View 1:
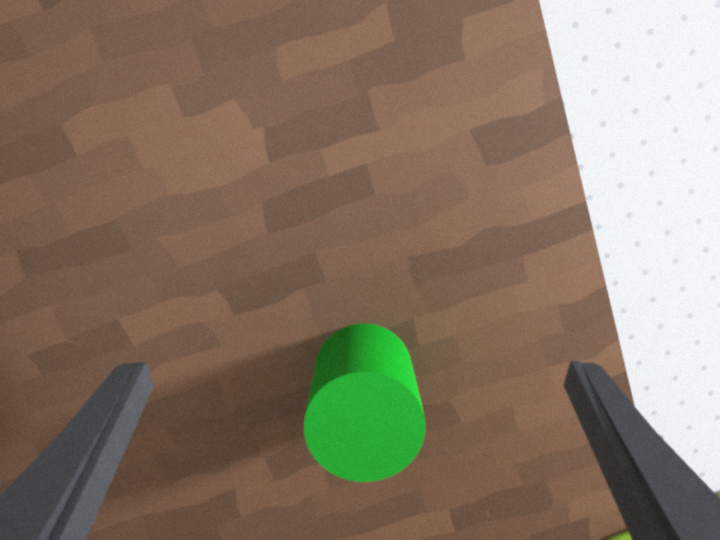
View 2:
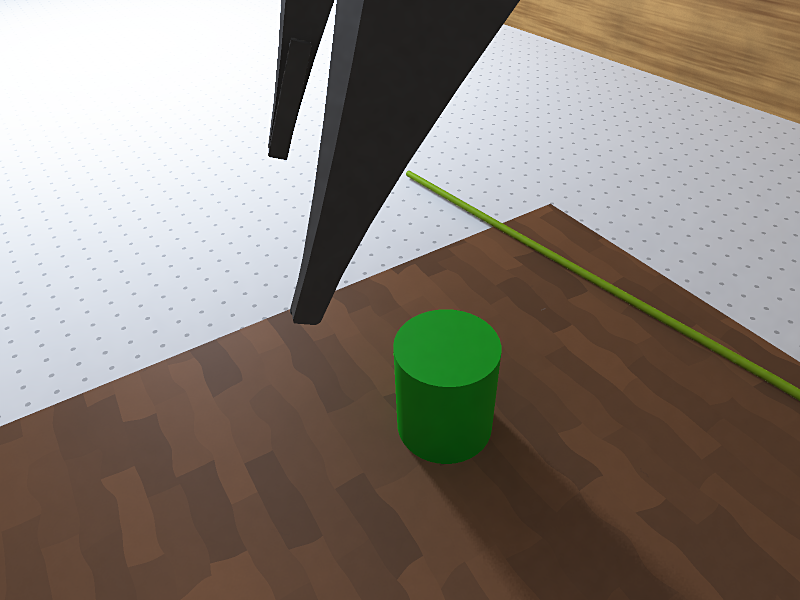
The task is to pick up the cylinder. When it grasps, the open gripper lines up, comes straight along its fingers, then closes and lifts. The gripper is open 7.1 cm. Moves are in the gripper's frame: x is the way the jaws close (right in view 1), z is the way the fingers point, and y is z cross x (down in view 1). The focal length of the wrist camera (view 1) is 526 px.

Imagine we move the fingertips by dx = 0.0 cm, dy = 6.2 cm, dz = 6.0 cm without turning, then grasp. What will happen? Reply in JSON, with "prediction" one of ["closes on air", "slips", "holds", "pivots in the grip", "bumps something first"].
{"prediction": "holds"}
